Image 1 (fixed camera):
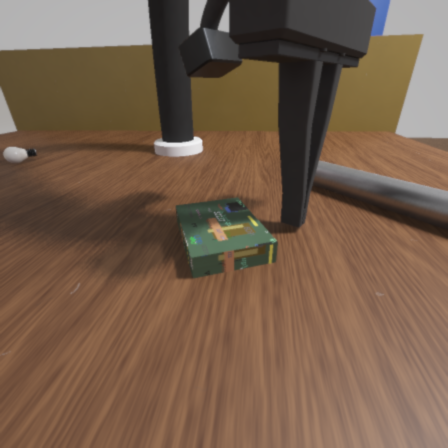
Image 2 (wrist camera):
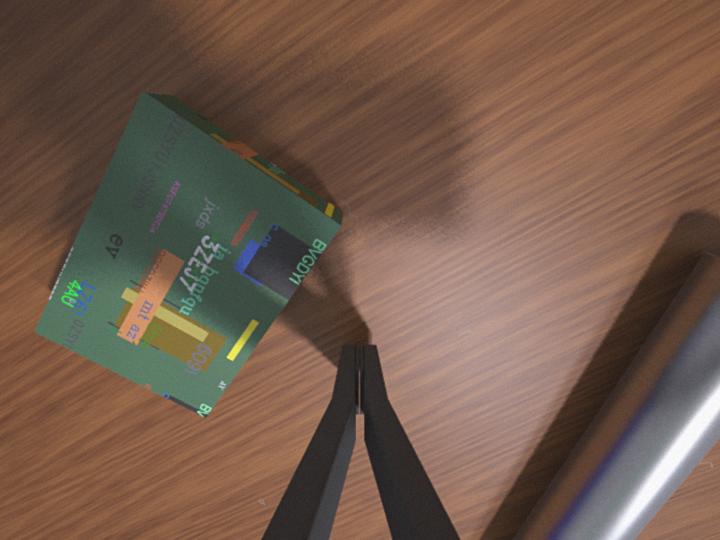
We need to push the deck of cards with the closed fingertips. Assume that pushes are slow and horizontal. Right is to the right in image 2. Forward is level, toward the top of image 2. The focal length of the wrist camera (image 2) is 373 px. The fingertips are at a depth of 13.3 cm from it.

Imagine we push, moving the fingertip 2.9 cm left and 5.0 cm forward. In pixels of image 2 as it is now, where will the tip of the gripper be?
[263, 229]

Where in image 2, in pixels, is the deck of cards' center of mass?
[191, 271]

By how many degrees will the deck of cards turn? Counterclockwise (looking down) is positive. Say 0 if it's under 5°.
30
